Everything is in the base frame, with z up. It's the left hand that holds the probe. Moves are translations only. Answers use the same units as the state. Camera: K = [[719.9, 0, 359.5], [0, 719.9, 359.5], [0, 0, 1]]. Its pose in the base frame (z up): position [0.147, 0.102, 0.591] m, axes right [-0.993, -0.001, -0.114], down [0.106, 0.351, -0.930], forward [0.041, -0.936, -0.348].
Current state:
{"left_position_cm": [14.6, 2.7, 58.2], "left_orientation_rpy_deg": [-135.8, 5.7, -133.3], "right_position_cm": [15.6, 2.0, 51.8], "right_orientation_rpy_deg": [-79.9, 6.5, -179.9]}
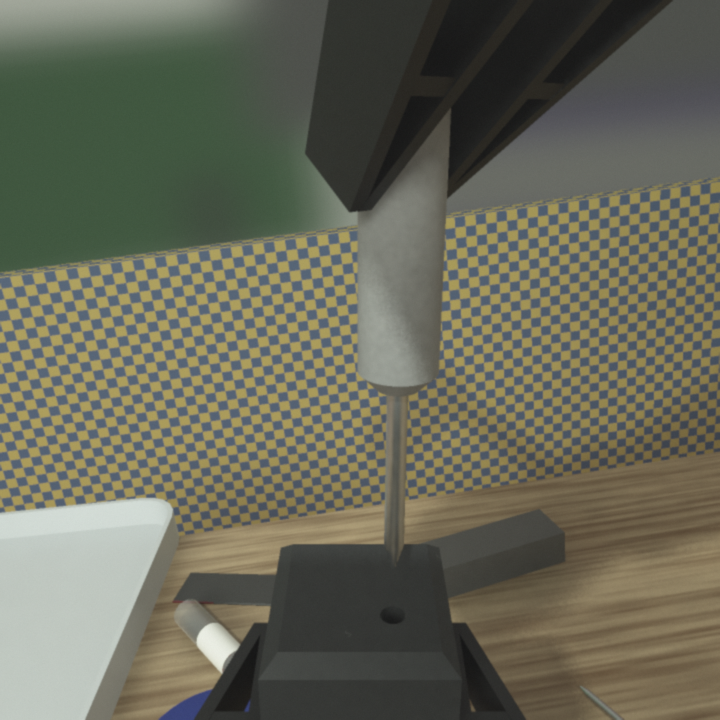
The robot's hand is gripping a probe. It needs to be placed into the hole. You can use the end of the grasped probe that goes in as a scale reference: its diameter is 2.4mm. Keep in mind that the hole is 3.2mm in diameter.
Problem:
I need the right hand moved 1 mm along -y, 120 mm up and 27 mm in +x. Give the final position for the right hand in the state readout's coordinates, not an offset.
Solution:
[18.3, 1.9, 63.8]
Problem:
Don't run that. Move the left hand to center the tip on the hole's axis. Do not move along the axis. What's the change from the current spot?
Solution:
[0.0, 0.0, 0.0]
